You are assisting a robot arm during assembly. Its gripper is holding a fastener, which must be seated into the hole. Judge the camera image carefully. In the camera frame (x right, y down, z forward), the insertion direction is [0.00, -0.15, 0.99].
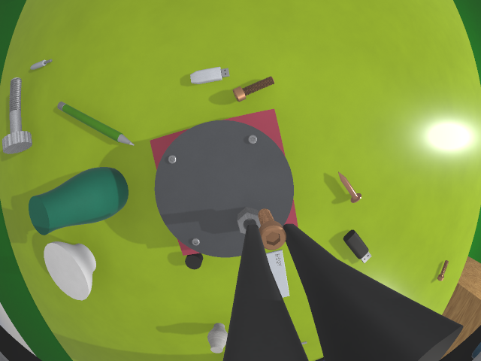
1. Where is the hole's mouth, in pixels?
(249, 224)
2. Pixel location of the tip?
(264, 214)
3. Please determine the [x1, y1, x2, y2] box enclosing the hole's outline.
[243, 218, 256, 230]
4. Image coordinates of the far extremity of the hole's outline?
(251, 230)
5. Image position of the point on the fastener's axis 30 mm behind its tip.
(271, 233)
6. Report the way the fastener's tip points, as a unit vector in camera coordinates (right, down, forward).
[0.00, -0.15, 0.99]
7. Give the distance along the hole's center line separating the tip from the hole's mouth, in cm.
0.30 cm
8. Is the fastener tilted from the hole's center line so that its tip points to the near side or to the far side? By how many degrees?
0°
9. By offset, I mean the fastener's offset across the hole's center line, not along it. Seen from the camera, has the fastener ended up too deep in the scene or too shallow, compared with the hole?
Too shallow
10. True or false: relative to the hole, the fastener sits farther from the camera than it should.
False
